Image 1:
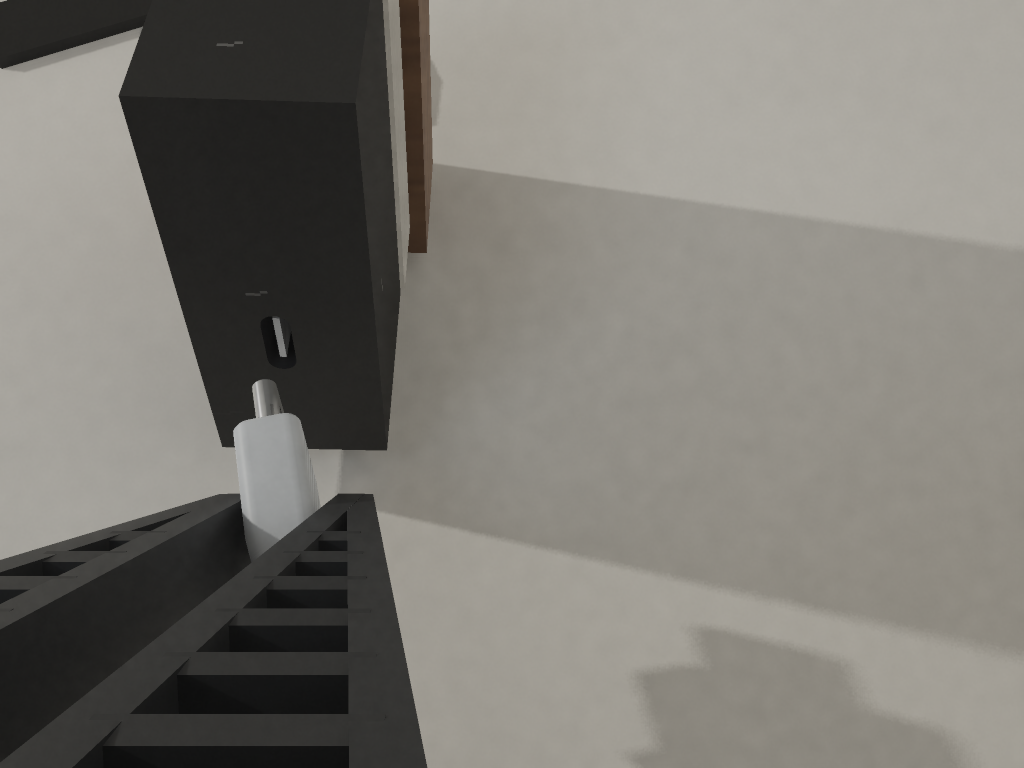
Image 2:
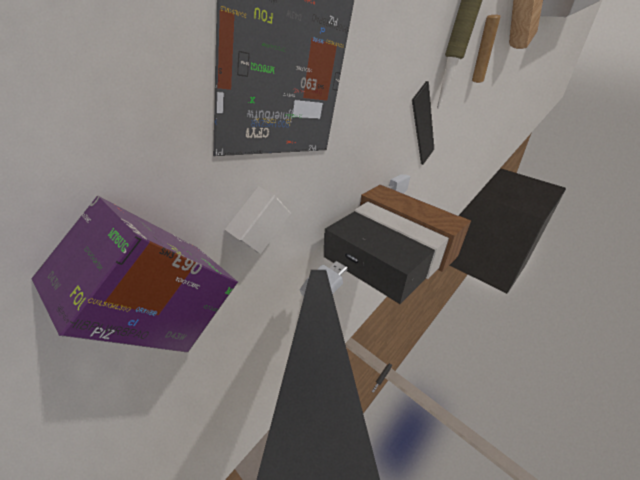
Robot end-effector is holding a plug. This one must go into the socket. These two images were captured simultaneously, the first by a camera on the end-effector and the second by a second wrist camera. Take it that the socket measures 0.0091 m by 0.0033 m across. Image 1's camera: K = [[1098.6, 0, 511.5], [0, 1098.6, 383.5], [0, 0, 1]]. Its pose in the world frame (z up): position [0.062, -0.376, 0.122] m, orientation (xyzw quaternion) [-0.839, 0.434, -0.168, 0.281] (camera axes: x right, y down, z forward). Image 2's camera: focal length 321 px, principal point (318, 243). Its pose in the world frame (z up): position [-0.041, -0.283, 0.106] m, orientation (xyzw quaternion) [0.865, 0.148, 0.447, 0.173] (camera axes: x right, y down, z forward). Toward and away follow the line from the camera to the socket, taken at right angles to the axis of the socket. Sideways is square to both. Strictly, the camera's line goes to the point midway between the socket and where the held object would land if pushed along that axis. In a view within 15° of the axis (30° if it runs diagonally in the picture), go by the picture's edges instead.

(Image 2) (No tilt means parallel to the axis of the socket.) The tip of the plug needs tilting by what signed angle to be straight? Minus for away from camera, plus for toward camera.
-12°
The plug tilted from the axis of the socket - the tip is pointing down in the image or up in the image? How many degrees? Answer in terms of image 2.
7 degrees up
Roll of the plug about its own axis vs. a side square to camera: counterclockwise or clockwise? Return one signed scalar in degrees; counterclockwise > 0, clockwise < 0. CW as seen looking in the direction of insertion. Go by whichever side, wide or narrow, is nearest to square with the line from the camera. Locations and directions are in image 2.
+33
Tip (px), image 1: (268, 401)
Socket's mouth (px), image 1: (278, 343)
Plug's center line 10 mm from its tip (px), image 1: (279, 478)
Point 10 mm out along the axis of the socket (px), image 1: (266, 415)
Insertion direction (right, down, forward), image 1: [0.00, -0.79, 0.62]
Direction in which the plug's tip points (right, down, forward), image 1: [-0.24, -0.78, 0.58]
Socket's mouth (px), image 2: (351, 258)
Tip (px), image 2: (341, 265)
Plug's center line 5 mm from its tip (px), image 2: (335, 271)
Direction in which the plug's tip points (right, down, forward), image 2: [0.69, -0.60, 0.42]
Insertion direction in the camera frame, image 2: [0.69, -0.42, 0.58]
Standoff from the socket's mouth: 8.1 mm
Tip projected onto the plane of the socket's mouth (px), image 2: (351, 258)
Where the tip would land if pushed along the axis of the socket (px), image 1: (278, 343)
